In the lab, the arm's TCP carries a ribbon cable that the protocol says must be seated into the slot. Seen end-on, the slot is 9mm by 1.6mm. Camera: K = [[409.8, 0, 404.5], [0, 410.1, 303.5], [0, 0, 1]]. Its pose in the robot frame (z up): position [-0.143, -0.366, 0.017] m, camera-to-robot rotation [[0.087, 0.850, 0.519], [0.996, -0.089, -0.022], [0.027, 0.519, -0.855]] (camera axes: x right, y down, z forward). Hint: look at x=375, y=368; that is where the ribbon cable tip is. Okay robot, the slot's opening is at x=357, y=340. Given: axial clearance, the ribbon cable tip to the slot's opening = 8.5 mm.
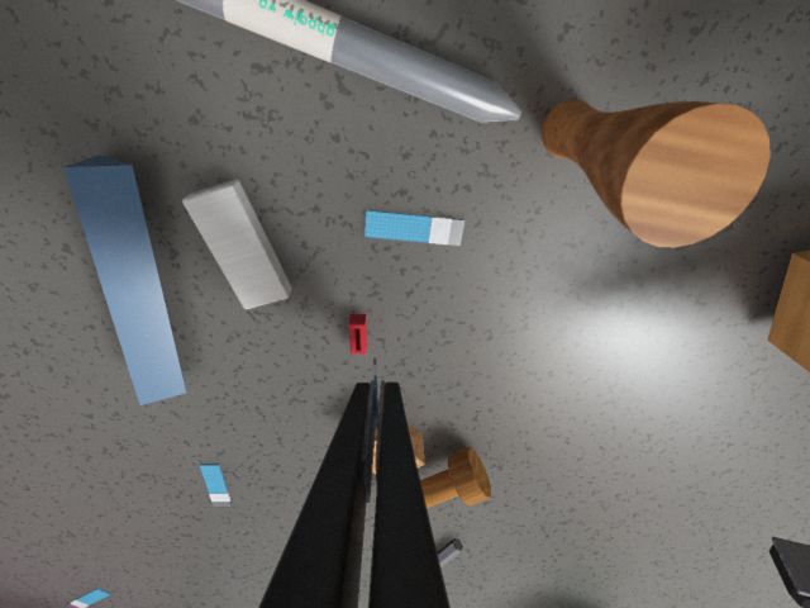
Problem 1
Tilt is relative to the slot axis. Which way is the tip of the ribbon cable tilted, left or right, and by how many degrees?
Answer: Left, 3 degrees

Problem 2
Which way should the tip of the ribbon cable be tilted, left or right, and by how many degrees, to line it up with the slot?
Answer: Right, 3 degrees

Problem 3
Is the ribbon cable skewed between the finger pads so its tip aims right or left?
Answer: left

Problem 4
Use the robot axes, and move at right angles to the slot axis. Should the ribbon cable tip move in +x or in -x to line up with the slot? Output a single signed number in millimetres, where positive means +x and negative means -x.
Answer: -6

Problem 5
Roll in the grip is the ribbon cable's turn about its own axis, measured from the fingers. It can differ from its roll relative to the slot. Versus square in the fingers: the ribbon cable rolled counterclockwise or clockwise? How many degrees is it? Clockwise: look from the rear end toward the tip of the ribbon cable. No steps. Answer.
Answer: 0°

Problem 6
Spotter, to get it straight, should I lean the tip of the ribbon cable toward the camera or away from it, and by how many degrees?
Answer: Toward the camera, 6°

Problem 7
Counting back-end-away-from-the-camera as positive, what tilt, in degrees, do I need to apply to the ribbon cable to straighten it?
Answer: 6 degrees

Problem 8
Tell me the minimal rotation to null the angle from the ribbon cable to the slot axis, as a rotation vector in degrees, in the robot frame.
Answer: [4, 5, 0]

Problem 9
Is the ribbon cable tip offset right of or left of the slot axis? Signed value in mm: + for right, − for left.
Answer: 7

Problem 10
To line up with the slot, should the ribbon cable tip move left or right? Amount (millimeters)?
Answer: 7 mm left

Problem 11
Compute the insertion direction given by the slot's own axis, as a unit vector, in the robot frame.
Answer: [0.00, 0.00, -1.00]

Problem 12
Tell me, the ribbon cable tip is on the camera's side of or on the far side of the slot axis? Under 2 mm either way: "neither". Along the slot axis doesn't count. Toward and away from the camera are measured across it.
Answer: far side
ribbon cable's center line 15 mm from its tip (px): x=376, y=396
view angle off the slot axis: 37°
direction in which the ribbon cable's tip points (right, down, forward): [-0.09, -0.44, 0.89]
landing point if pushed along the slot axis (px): x=376, y=352
